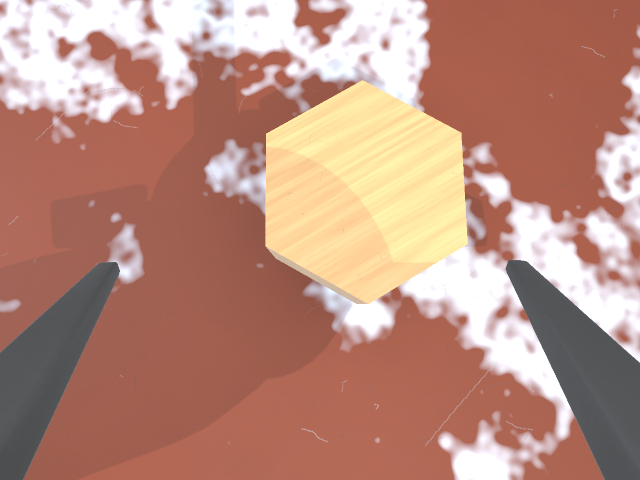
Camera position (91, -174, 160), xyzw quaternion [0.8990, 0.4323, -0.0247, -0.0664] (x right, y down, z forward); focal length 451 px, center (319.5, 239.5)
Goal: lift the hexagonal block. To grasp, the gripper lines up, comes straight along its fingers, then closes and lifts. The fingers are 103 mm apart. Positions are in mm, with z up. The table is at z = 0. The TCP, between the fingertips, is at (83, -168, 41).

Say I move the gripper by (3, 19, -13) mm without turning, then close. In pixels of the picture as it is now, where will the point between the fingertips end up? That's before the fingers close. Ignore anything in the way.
(370, 236)

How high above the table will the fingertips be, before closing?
28 mm

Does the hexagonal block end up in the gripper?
Yes

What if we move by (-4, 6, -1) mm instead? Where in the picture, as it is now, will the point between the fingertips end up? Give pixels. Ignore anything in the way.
(321, 239)

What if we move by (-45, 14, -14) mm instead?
(259, 129)

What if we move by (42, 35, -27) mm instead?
(478, 307)

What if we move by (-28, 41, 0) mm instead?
(365, 96)
